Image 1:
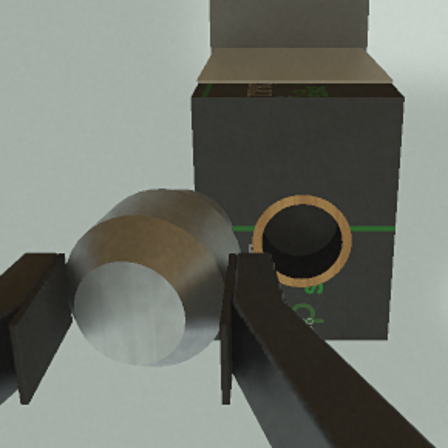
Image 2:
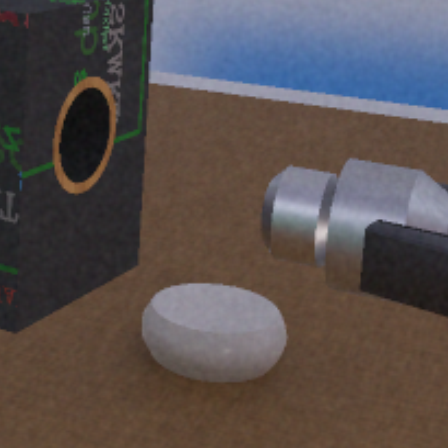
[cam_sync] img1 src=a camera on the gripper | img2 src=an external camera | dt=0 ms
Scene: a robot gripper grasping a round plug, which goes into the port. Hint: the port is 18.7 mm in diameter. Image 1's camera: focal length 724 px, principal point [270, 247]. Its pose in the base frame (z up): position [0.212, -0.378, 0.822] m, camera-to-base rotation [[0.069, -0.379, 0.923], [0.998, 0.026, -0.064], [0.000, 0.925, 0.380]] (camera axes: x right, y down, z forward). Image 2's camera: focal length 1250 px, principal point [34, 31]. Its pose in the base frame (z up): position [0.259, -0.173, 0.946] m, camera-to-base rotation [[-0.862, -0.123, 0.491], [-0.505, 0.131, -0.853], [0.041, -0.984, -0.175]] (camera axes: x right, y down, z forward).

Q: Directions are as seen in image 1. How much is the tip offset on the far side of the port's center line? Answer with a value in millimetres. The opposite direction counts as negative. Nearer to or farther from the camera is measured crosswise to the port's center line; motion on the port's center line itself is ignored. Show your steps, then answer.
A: Image 1: tip at [189, 231], port at [302, 242]
Image 2: tip at [269, 209], port at [85, 135]
Let g be the gap along the axis, d the offset away from image 1's camera, and s the offset to the right in image 1
s ≈ -23.3 mm
In image 1 it looks -4.1 mm out along the axis: 0.38 g + 0.91 d + 0.17 s = -4.1
In image 2 it looks 38.4 mm out along the axis: 0.86 g - 0.11 d - 0.49 s = 38.4
Solving: g = 29.8 mm, d = -12.6 mm
Final answer: -12.6
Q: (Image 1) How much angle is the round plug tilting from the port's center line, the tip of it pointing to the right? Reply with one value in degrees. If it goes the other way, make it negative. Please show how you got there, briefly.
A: Tip at [189, 231]
30 mm back along its center line: [138, 301]
If it were straight, that would be at [167, 305]
The difference has a component of 29.8 px to the left
At about 6.82 px/mm, that's 29.8 / 6.82 = 4.4 mm
Its tail end leans asin(4.4 / 30) = 8° that way, so its tip points to the right
Final answer: 8
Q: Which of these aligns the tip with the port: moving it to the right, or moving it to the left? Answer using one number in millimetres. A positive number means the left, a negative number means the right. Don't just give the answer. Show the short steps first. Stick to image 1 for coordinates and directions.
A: Tip at [189, 231], port at [302, 242]
Gap along the axis ≈ 29.6 mm
Pushed straight in, it lands at [202, 184]
Its miss has a component of 102.7 px to the left
Scale that way ≈ 4.41 px/mm
Offset = 102.7 / 4.41 = 23.3 mm
Final answer: -23.3
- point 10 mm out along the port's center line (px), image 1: [303, 259]
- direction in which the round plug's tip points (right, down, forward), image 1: [0.14, -0.36, 0.92]
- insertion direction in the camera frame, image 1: [0.00, -0.38, 0.92]
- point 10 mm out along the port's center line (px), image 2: [130, 144]
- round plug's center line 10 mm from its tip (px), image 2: [320, 219]
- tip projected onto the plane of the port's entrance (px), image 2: [138, 179]
